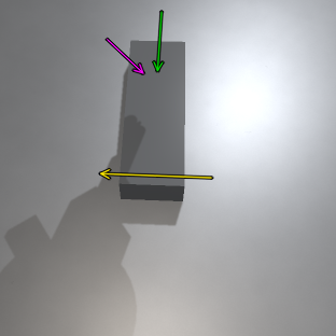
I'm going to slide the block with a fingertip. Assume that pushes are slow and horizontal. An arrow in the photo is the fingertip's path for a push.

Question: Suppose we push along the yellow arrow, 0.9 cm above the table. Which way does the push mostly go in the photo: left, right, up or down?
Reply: left

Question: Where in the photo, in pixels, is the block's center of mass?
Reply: [155, 115]

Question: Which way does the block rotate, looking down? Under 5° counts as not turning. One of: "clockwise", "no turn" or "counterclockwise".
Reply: clockwise
